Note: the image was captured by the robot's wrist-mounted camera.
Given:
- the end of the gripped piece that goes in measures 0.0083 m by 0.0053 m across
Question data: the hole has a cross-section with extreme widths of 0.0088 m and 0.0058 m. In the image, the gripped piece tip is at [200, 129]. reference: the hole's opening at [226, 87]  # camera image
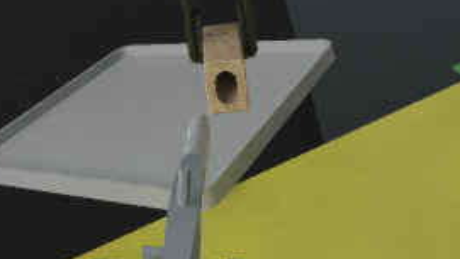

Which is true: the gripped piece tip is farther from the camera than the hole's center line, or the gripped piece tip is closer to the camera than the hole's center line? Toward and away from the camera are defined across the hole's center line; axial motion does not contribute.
Farther
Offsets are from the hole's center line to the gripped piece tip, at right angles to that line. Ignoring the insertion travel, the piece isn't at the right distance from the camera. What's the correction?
Bring it closer to the camera.
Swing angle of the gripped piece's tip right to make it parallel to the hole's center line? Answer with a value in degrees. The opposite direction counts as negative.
-4.2
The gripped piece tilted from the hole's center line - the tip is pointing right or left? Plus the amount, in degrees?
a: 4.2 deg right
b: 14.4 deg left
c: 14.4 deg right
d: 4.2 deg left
a
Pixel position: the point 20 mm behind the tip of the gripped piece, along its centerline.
[193, 177]
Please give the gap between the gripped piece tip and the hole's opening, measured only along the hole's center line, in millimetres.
9.5
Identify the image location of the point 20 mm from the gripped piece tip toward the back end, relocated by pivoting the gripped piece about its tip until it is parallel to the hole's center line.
[200, 177]
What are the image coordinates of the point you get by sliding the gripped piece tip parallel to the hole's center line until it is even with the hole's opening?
[200, 111]
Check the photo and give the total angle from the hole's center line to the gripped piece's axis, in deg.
4.2
